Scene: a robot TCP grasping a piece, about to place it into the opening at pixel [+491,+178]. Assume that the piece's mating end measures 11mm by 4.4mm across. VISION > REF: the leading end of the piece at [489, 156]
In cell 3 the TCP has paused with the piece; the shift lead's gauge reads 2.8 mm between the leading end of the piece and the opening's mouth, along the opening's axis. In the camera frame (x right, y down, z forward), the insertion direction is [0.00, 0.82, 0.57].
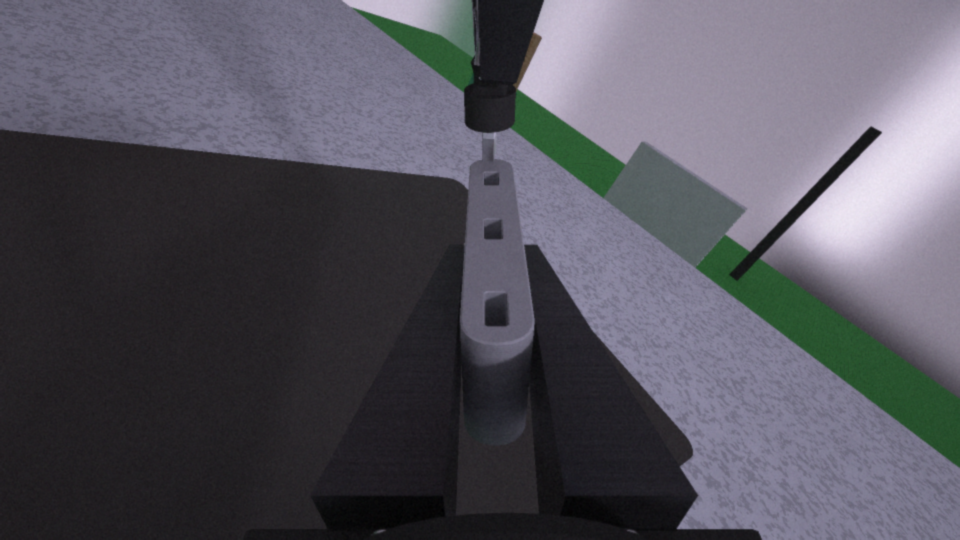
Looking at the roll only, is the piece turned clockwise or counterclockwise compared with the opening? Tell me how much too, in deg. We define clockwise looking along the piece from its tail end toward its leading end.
6 degrees clockwise

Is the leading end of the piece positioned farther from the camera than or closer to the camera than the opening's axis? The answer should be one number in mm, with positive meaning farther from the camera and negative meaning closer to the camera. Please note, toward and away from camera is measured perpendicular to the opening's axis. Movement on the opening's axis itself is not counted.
14.1

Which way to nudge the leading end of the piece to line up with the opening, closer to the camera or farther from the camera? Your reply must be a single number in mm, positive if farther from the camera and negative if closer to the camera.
-14.1

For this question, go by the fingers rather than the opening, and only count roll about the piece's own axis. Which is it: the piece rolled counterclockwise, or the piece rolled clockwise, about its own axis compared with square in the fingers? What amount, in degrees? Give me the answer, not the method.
10 degrees clockwise

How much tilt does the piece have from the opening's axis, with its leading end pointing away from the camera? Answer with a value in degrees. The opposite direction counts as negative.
0

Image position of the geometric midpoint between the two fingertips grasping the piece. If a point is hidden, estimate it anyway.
[493, 73]

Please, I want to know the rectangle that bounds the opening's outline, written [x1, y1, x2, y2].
[484, 171, 499, 185]

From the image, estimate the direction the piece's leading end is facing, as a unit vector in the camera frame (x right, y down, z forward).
[0.00, 0.82, 0.57]

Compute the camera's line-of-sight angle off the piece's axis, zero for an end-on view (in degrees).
69

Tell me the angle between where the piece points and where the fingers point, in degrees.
6

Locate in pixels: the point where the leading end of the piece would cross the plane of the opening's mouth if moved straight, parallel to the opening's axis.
[489, 163]
